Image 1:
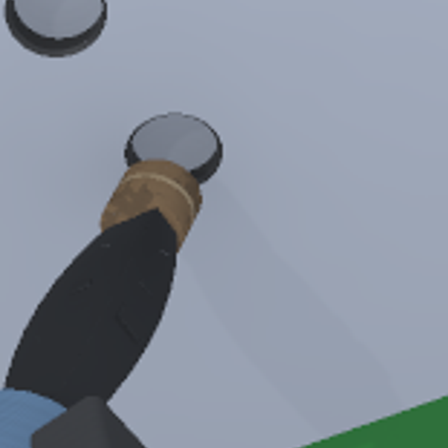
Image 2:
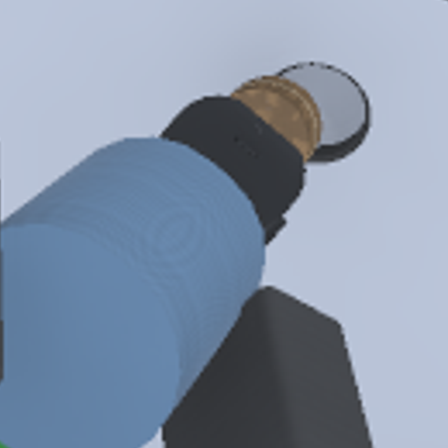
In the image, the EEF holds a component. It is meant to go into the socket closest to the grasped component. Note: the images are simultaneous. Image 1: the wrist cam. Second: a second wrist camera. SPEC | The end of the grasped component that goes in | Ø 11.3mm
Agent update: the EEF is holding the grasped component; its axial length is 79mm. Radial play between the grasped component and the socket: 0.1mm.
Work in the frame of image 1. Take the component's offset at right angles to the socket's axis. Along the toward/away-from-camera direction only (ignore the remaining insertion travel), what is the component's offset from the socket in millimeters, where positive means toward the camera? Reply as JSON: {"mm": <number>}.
{"mm": -4.1}
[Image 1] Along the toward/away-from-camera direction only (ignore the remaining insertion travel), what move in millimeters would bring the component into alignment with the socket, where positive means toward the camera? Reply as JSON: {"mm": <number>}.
{"mm": 4.1}
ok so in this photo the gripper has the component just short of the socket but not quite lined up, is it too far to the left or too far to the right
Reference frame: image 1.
too far to the left
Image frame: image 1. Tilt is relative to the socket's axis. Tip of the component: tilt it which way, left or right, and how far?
14° to the left
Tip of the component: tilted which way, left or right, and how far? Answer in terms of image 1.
14° to the right
